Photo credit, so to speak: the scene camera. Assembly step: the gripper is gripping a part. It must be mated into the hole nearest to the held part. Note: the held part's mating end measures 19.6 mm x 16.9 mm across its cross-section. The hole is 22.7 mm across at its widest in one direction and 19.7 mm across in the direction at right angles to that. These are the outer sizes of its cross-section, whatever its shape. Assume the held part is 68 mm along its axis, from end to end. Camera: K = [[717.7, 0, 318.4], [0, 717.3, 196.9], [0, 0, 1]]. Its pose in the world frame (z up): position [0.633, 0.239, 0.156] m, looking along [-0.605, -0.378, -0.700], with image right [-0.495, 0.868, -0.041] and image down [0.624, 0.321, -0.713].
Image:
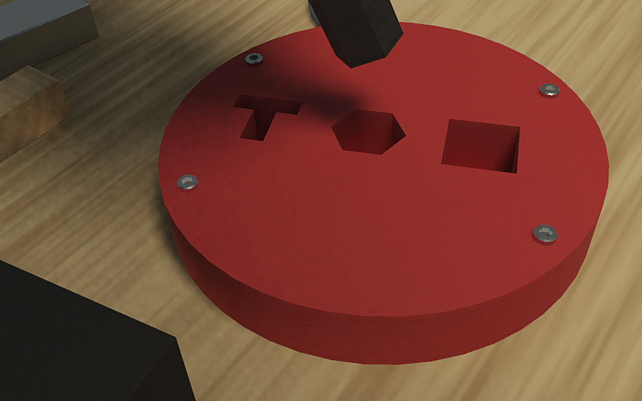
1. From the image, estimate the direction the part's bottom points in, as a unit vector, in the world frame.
[-0.17, 0.33, -0.93]
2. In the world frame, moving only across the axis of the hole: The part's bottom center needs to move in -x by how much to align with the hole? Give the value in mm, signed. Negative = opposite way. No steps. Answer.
-0.8
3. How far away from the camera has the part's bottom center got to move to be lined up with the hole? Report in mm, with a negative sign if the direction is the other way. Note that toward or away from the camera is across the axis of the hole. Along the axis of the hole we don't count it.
-0.9
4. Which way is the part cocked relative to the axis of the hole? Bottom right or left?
right
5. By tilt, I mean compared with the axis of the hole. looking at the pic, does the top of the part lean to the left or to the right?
left
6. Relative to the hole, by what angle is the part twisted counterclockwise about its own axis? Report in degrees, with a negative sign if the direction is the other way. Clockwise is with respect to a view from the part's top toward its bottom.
9
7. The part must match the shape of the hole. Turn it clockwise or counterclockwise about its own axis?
clockwise
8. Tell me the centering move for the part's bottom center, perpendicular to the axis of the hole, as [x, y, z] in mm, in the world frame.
[0.8, 0.3, 0.0]
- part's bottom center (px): (369, 44)
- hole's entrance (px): (368, 131)
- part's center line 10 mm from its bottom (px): (355, 14)
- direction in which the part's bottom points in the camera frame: [0.41, 0.66, 0.63]
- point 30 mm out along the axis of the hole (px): (368, 44)
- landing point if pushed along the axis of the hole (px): (368, 129)
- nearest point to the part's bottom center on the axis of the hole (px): (368, 46)
